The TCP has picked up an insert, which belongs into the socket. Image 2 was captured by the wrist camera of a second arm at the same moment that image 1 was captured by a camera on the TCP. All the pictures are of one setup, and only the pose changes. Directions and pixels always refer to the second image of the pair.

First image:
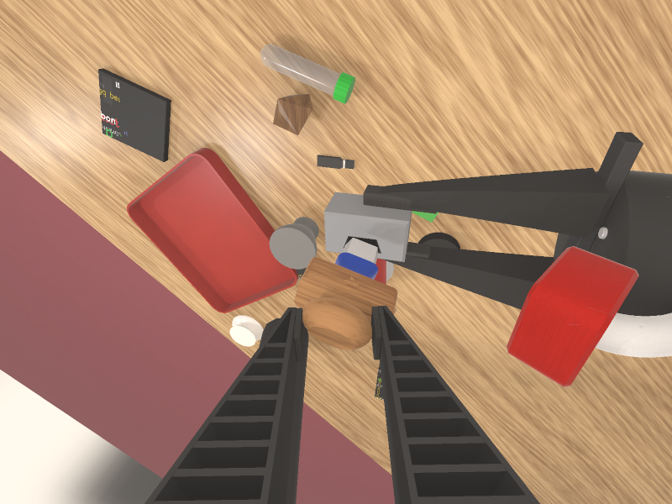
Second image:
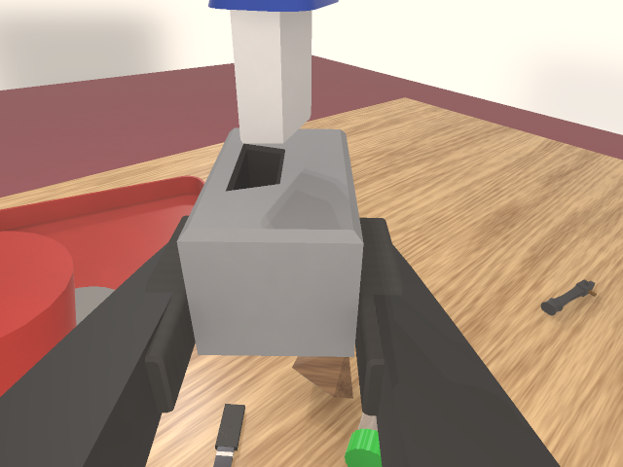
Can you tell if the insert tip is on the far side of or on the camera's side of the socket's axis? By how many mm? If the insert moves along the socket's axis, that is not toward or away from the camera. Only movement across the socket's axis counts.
2.4 mm to the camera's side
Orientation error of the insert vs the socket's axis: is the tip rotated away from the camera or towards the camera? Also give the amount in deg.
0 degrees
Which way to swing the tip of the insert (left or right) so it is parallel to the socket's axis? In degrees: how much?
0 degrees
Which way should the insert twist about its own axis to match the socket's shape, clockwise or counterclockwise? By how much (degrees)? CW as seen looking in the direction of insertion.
18 degrees counterclockwise
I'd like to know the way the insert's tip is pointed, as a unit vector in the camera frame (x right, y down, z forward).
[-0.01, 0.84, 0.54]

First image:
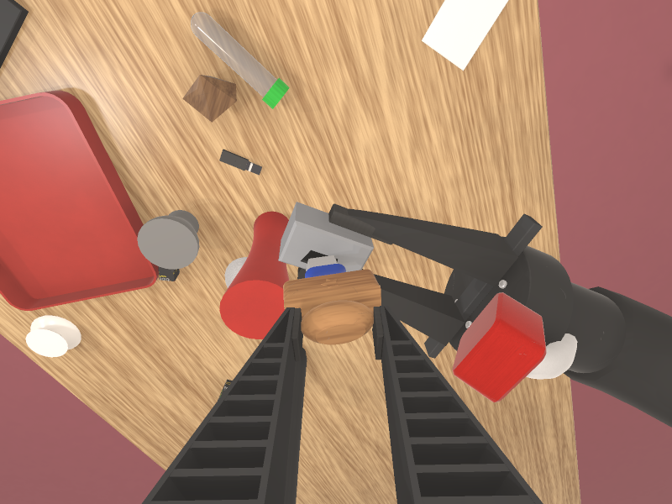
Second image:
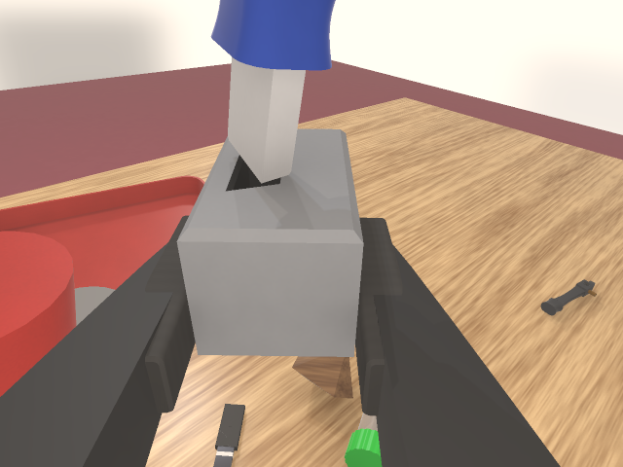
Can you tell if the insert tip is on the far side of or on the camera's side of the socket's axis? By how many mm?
0.0 mm
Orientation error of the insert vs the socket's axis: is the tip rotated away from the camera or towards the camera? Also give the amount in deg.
3 degrees away
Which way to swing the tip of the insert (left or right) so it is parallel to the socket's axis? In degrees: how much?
8 degrees right
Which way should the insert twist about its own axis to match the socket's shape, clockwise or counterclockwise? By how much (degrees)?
27 degrees clockwise
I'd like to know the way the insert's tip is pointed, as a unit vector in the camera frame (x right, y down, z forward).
[-0.15, 0.81, 0.56]
